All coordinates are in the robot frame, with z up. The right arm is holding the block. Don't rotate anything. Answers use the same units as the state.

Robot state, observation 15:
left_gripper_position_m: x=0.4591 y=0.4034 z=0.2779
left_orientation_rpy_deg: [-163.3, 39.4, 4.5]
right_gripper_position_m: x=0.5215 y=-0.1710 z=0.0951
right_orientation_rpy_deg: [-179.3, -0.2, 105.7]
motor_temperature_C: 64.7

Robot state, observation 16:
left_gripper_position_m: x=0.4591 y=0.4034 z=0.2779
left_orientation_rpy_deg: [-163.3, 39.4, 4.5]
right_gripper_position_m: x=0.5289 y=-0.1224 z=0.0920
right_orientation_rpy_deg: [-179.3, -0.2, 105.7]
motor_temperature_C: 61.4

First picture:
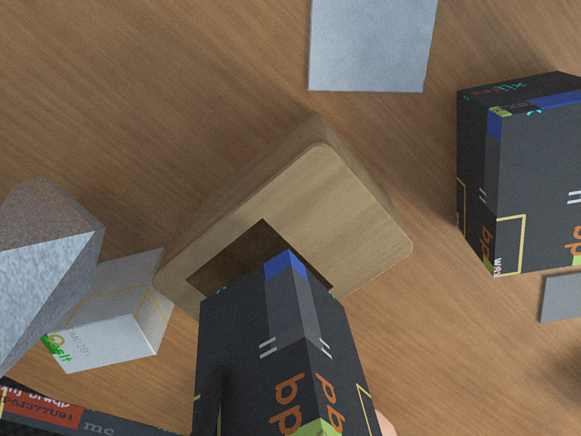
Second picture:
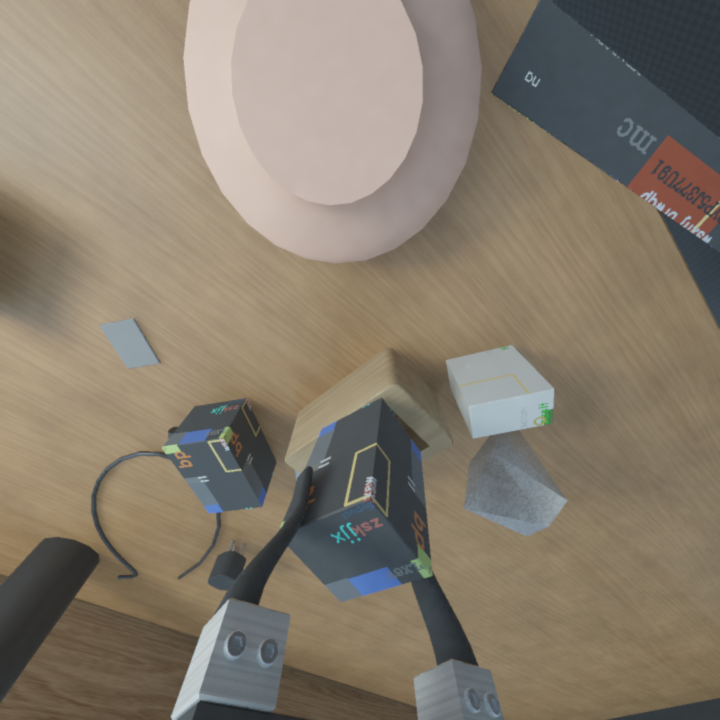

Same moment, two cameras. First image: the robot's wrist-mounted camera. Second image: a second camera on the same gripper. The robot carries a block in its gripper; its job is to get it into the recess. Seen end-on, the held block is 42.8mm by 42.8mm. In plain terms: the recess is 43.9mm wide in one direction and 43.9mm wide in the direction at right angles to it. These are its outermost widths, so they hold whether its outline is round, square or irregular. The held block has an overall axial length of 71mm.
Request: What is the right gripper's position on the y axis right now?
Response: -0.1224
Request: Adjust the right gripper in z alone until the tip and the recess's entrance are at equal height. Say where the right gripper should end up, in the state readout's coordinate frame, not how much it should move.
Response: x=0.5289 y=-0.1224 z=0.0877
